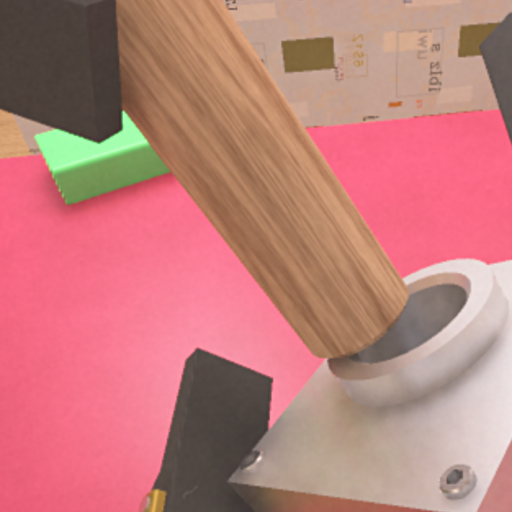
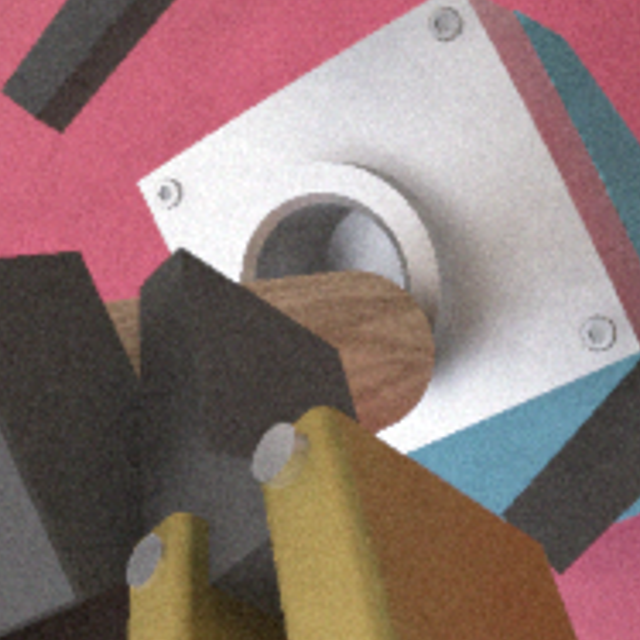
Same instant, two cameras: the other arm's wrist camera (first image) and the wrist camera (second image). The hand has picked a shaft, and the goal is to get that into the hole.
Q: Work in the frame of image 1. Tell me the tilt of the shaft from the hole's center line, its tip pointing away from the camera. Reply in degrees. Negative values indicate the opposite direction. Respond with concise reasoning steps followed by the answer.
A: If it were straight, the shaft would be seen about 67° from end-on
It's seen about 65° from end-on
Its tail end leans 67 - 65 = 2° towards the camera, so its tip points away from the camera
Answer: +2
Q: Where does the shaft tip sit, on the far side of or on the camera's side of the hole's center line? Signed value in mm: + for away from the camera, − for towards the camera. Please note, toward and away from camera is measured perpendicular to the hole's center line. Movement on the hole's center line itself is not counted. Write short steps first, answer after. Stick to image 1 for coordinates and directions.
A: Image 1: tip at (362, 324), hole at (406, 315)
Image 2: tip at (360, 351), hole at (322, 285)
Let g be the gap along the axis, d the offset away from image 1's camera, and s the offset to the right in image 1
s ≈ -9.9 mm
In image 1 it looks 4.1 mm out along the axis: 0.91 g + 0.41 d + 0.02 s = 4.1
In image 2 it looks 12.4 mm across the axis (down is positive): 0.9 d - 0.44 s = 12.4
Solving: g = 0.7 mm, d = 8.9 mm
Answer: +8.9
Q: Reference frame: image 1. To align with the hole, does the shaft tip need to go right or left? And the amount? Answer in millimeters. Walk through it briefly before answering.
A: Tip at (362, 324), hole at (406, 315)
Gap along the axis ≈ 0.6 mm
Pushed straight in, it lands at (363, 325)
Its miss has a component of 41.6 px left
Scale that way ≈ 4.2 px/mm
Offset = 41.6 / 4.2 = 9.9 mm
Answer: 9.9 mm right
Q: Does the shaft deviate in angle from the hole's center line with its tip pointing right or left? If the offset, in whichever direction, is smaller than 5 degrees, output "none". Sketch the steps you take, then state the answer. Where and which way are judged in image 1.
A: Tip at (362, 324)
50 mm back along its center line: (237, 147)
If it were straight, that would be at (240, 144)
The difference has a component of 3.7 px left
At about 4.72 px/mm, that's 3.7 / 4.72 = 0.8 mm
Its tail end leans asin(0.8 / 50) = 1° that way, so its tip points right
Answer: none
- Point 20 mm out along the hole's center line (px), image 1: (361, 245)
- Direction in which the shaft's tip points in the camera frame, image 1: [0.52, 0.74, 0.41]
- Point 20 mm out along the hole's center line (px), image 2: (271, 295)
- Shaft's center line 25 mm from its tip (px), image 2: (303, 368)
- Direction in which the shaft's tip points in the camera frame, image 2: [0.50, -0.25, 0.83]
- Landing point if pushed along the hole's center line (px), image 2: (361, 350)
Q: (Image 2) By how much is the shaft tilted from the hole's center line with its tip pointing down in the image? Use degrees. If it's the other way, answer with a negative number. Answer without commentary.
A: +1
